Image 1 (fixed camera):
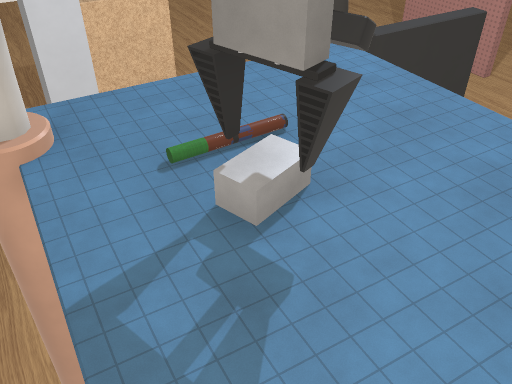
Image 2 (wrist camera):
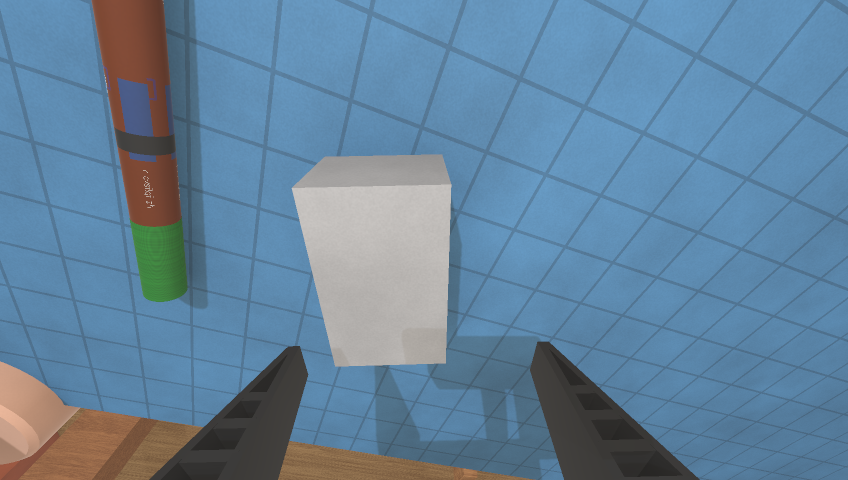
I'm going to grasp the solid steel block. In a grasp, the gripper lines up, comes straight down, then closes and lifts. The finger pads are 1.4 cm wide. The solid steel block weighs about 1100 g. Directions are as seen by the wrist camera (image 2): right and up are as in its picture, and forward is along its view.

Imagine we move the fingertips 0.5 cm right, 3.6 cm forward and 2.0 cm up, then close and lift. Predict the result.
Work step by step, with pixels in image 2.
Open fingertips: [348, 283] and [516, 281]
Their height above the table: 1.6 cm
Way in: a finger hits the solid steel block at [324, 304].
Answer: A finger hits the solid steel block on the way in.

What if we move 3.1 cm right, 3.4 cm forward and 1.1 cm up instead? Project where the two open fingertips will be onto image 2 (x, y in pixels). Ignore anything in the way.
[406, 303] and [575, 301]

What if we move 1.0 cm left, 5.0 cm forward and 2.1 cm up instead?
[324, 276] and [476, 274]

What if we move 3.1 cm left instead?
[208, 360] and [439, 356]

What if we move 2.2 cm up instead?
[304, 293] and [533, 289]

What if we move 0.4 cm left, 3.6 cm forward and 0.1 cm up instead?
[328, 326] and [495, 323]

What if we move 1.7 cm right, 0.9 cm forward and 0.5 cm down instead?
[361, 364] and [570, 360]

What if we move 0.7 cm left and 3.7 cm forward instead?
[321, 327] and [488, 324]

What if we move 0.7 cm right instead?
[325, 360] and [554, 356]
